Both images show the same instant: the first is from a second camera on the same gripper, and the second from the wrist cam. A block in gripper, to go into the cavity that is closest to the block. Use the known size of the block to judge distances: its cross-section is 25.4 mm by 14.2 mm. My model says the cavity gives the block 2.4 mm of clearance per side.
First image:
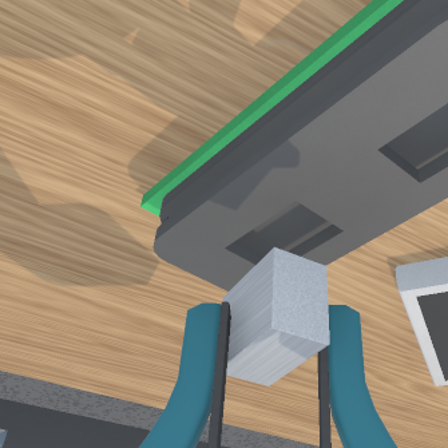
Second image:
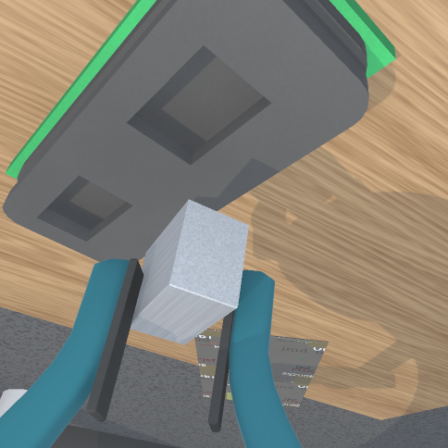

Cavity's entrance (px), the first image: (282, 239)
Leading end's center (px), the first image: (272, 281)
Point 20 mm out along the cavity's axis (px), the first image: (281, 300)
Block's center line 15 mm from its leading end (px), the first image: (271, 338)
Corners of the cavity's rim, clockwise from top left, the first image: (224, 248), (295, 200), (343, 231), (271, 273)
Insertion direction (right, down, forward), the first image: [0.01, -0.75, 0.66]
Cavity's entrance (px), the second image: (196, 113)
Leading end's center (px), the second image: (194, 238)
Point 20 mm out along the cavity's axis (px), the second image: (179, 178)
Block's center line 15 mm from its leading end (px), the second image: (182, 296)
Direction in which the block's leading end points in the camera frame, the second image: [0.08, -0.83, 0.55]
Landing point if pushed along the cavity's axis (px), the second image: (210, 161)
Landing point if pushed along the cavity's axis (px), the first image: (275, 205)
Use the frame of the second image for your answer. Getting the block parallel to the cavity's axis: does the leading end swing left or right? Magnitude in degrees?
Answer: 0°
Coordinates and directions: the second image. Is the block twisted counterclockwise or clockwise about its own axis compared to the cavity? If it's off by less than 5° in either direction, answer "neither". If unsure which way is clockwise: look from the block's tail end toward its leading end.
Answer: Counterclockwise
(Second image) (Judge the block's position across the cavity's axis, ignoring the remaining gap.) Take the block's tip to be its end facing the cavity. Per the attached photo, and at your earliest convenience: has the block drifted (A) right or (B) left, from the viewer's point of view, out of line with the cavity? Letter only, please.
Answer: A
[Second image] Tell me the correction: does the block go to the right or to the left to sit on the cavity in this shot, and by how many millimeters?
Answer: To the left, 6.0 millimeters
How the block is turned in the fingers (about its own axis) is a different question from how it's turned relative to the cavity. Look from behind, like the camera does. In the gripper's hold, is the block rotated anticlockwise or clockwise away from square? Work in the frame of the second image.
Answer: It's rotated clockwise by 31 degrees.
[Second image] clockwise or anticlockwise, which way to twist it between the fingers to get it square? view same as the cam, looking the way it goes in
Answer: anticlockwise
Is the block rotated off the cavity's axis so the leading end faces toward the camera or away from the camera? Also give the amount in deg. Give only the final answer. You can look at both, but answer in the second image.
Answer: 0°
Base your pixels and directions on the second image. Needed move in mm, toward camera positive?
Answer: 14.5 mm
